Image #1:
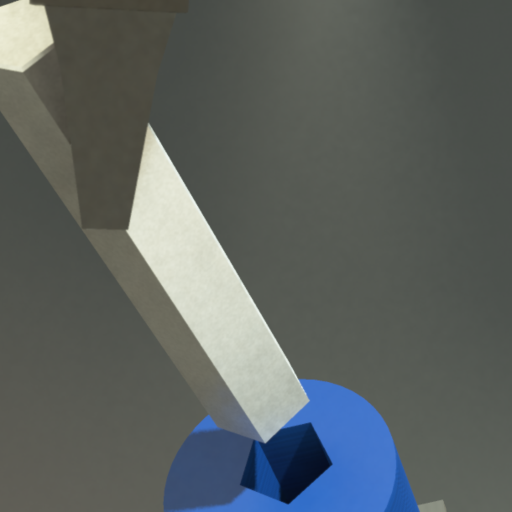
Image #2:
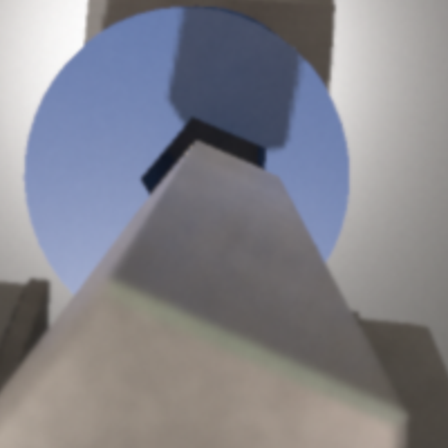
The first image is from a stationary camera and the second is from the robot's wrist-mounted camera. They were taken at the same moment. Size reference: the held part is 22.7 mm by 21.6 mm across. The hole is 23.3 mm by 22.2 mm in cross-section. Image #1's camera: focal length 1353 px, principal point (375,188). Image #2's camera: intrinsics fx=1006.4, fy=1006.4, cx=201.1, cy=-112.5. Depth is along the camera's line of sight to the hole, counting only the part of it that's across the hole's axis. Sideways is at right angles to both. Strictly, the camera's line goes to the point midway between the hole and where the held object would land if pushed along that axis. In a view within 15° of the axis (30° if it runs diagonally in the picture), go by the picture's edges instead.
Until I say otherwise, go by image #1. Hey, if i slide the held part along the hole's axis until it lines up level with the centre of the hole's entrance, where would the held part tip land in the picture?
(288,455)
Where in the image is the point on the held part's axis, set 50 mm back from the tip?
(178,268)
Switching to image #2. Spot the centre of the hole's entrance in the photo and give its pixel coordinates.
(208,184)
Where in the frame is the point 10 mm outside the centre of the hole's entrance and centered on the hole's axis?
(206,195)
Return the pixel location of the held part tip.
(214,217)
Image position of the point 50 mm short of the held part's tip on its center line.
(206,277)
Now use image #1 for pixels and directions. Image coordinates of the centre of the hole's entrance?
(285,461)
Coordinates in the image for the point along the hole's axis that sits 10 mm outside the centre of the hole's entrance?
(274,438)
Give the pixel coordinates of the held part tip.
(263,402)
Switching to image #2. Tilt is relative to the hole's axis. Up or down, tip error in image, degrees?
Down 5°
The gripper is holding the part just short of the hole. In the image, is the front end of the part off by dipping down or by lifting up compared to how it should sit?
down
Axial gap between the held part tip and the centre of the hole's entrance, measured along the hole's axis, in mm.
22.2 mm
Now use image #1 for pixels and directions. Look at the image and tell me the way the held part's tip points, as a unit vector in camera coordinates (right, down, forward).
[0.30, 0.67, 0.68]
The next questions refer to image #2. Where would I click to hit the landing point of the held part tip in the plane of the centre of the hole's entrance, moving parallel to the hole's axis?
(217,190)
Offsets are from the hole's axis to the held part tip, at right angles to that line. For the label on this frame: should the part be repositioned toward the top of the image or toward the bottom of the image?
Top
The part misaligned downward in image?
Yes
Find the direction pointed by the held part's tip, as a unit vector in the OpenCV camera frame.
[0.03, 0.19, 0.98]
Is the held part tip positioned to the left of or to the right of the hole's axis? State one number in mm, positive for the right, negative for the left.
1.6
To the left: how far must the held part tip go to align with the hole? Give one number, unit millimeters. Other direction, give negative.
1.6
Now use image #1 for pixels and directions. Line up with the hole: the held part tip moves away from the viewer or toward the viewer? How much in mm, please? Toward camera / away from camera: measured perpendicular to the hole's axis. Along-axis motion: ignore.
Toward, 1.3 mm
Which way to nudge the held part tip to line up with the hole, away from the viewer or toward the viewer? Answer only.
Toward
